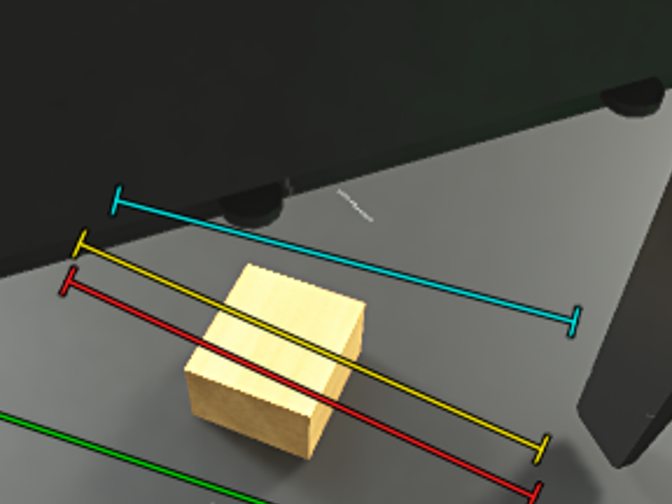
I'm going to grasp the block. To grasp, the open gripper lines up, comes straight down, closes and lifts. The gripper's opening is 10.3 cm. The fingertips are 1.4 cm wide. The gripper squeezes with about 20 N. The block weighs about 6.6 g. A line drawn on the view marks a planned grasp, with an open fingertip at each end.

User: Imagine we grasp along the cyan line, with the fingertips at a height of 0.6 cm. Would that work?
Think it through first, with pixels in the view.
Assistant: Open fingertips: (116, 200) and (574, 321)
Way in: clear.
Between the pads: nothing. They close 0.8 cm to the side of it.
Answer: No.
